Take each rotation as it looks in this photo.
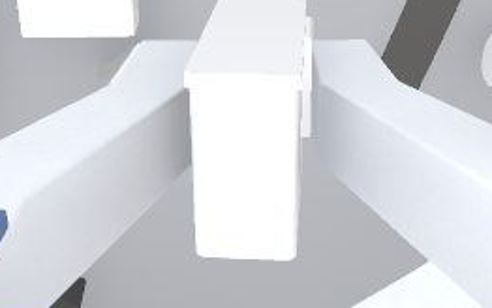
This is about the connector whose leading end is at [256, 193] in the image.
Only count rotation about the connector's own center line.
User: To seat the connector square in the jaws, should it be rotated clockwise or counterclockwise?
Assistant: Counterclockwise
